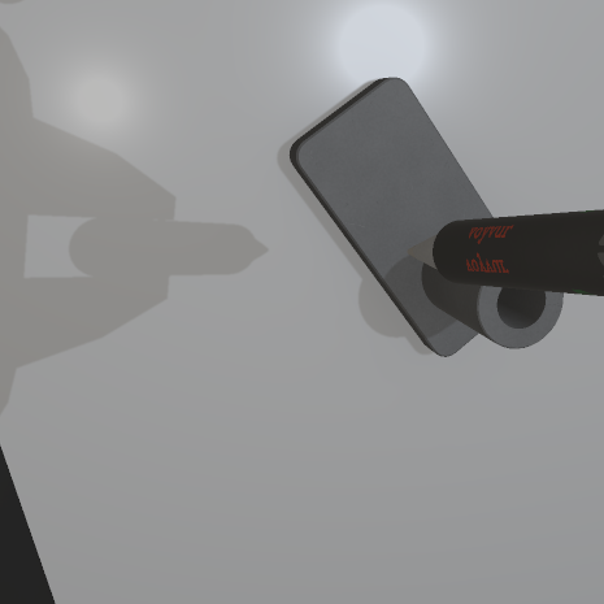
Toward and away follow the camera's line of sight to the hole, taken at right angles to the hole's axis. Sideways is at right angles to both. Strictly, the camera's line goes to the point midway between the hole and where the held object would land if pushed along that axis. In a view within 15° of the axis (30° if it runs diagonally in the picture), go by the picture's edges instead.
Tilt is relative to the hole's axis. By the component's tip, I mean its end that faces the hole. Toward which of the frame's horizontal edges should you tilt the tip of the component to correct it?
Toward the top edge

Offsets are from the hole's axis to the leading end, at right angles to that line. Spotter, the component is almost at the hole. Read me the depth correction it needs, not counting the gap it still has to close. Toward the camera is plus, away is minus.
-40 mm

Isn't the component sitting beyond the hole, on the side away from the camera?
No
